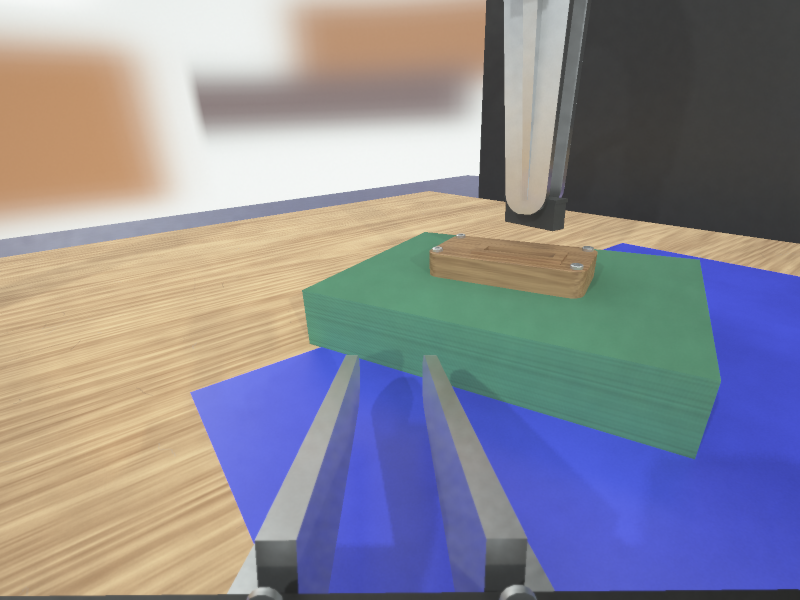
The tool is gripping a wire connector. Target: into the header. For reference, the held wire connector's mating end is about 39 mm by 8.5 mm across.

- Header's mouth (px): x=518, y=251
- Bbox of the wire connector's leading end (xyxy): [504, 219, 563, 231]
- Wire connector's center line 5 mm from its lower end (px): x=533, y=216
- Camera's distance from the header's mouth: 24.7 cm
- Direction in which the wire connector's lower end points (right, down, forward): [0.06, 0.92, 0.38]
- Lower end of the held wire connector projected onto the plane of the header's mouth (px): x=530, y=243

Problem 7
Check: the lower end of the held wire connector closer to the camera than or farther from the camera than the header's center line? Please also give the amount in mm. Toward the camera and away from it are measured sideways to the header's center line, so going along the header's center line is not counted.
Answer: 18.8 mm farther

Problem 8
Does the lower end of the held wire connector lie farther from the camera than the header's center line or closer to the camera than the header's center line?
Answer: Farther

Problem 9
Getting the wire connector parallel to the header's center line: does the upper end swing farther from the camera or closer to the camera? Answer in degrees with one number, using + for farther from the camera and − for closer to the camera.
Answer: -0.9

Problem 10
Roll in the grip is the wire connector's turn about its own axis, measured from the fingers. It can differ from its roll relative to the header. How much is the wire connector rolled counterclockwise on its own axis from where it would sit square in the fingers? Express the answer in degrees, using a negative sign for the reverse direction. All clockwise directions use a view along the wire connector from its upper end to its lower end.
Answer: -22.8

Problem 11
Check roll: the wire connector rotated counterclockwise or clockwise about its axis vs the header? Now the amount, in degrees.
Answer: 31.1 degrees clockwise

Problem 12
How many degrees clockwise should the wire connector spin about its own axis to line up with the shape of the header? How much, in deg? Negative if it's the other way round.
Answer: -31.1
